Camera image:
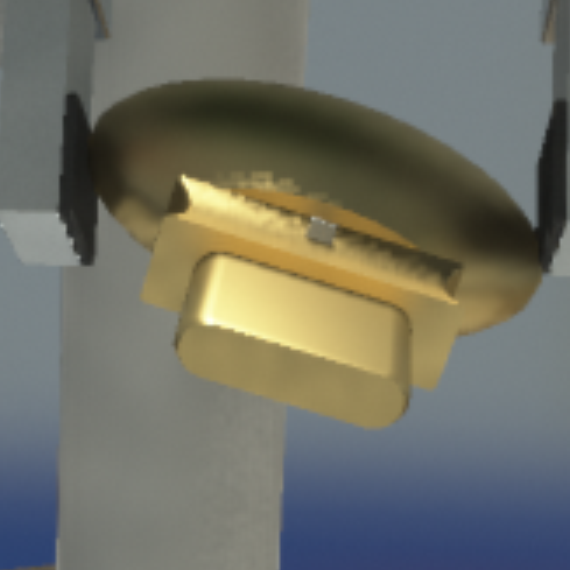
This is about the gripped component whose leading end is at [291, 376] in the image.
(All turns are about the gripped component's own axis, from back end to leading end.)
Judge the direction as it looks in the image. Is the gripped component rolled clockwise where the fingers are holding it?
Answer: yes
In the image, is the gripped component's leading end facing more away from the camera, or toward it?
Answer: toward
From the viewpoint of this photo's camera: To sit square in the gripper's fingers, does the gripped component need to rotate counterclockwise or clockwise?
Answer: counterclockwise
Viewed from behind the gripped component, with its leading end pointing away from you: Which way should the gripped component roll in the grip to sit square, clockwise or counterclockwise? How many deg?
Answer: clockwise, 17°
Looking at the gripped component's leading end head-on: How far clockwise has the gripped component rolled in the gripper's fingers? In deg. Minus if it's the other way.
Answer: 17
